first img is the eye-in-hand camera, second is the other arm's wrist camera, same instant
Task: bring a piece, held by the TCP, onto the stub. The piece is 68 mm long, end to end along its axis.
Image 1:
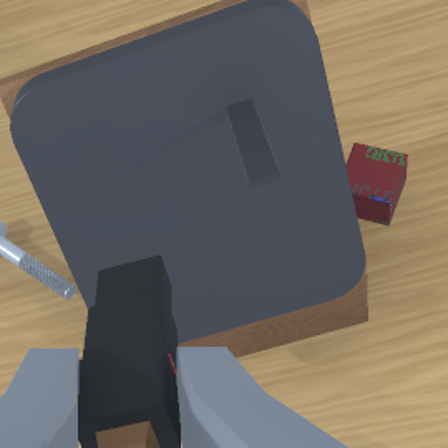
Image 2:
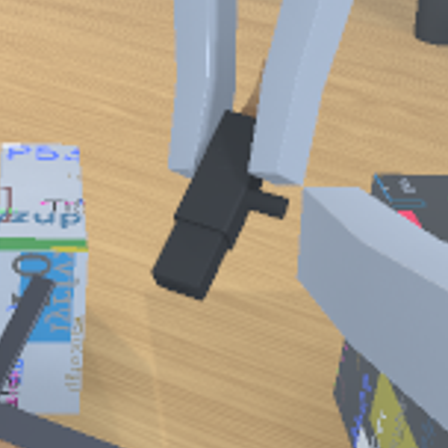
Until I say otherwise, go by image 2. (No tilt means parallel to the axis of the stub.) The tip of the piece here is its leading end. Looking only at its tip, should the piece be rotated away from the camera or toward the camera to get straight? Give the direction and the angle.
Toward the camera, 4°
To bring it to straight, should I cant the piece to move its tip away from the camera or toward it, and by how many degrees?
Tip toward the camera, 4°
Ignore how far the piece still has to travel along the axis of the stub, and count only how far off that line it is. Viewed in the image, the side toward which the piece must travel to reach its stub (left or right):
Left
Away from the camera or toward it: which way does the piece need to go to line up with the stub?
away
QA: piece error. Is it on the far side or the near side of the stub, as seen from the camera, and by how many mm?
Near side, 6 mm
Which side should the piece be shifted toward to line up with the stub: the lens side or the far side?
the far side
